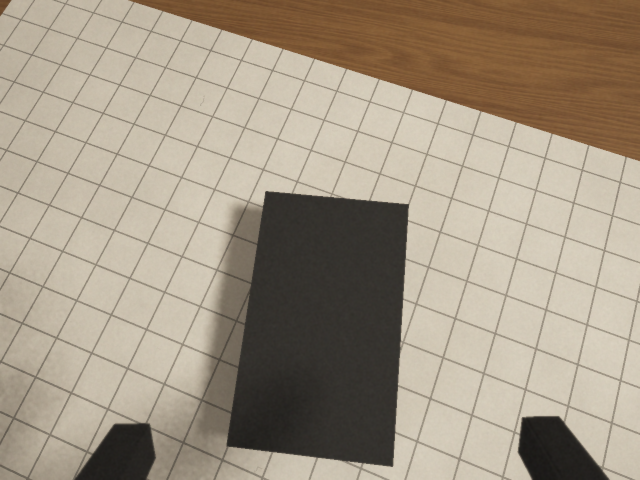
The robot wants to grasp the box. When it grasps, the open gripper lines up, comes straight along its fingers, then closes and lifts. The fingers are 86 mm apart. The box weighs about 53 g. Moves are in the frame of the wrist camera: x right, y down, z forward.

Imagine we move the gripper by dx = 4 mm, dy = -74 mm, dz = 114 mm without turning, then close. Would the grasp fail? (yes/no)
yes
